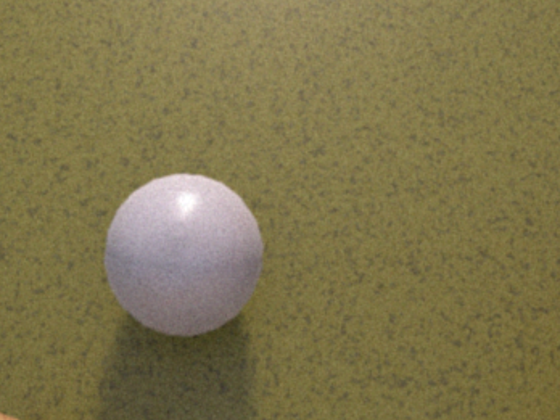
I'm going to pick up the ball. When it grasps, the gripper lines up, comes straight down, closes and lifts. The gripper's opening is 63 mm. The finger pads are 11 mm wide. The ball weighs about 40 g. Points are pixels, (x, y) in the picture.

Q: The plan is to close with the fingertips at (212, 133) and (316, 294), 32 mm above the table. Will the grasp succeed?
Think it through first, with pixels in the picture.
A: Way in: clear.
The fingers overlap it by 4 mm from their tips.
They meet a corner or a slope.
That's too steep for friction to hold.
Answer: No
